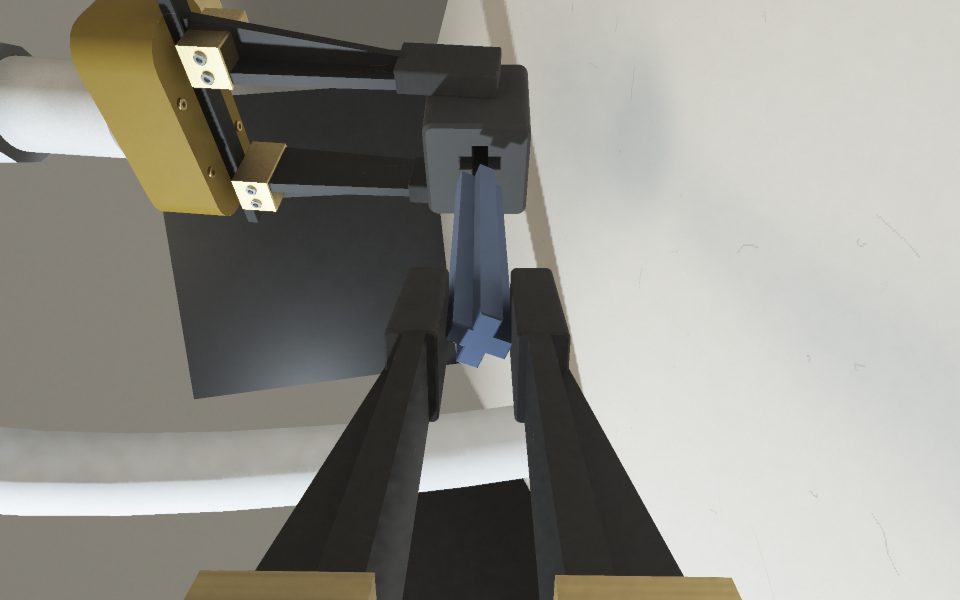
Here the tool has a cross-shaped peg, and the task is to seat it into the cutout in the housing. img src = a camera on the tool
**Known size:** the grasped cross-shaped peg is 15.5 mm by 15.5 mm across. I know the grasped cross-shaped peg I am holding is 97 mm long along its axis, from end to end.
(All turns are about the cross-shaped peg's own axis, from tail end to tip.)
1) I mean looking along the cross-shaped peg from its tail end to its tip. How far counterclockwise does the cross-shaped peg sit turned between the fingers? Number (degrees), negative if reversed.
-22
